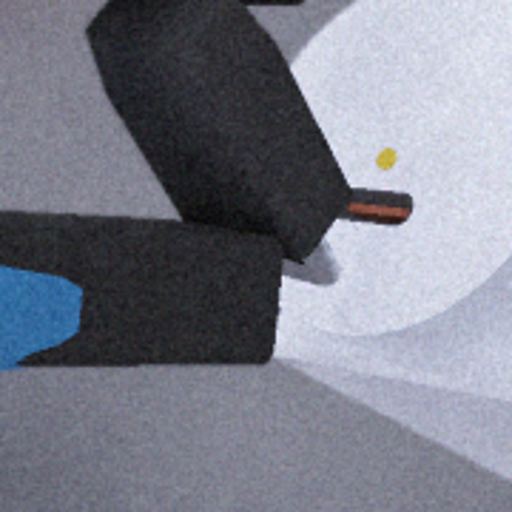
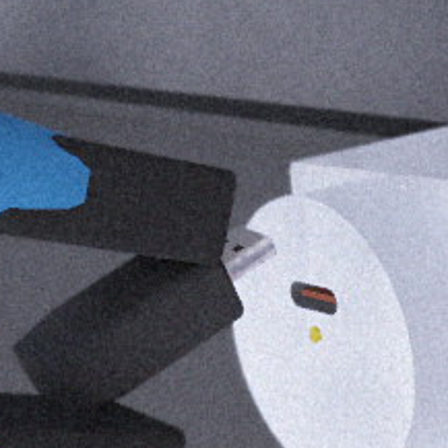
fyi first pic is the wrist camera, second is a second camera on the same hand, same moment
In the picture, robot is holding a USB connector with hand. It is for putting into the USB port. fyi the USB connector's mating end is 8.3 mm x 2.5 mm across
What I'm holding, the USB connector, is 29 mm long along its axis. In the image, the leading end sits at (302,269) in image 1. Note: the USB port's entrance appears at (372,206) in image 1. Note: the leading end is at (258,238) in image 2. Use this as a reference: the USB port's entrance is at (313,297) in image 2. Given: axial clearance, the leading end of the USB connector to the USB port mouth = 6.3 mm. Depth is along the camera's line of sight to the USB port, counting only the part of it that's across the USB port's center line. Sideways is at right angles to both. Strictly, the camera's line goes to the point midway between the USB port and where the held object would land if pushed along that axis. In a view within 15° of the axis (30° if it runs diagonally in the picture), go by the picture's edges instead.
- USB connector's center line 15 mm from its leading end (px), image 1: (232,146)
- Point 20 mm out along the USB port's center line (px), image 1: (226,111)
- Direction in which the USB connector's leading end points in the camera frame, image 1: [0.39, 0.65, 0.65]
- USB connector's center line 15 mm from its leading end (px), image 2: (148,311)
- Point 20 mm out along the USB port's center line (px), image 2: (164,340)
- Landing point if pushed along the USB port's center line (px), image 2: (304,226)
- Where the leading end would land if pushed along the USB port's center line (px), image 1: (346,295)

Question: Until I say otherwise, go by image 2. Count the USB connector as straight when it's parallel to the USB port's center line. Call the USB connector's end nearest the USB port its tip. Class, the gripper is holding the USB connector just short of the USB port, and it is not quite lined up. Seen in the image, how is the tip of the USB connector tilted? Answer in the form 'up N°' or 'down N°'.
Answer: up 18°

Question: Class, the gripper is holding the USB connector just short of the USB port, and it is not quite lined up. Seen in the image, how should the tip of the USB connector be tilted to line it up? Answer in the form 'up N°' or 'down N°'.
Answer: down 18°

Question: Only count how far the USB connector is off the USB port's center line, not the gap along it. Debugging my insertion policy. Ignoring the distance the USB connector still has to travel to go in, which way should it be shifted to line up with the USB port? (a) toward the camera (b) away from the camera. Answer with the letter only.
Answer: b

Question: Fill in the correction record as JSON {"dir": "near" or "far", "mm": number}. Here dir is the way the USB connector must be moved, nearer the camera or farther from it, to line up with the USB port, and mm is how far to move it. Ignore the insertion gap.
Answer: {"dir": "far", "mm": 2}

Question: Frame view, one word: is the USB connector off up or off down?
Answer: up

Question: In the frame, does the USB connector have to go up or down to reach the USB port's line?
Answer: It has to go down in the frame.

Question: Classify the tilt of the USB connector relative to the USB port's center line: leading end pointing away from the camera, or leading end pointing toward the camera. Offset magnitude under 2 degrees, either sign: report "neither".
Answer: Toward

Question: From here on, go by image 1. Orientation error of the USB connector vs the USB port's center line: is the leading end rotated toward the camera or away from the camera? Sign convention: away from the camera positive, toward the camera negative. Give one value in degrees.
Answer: 0
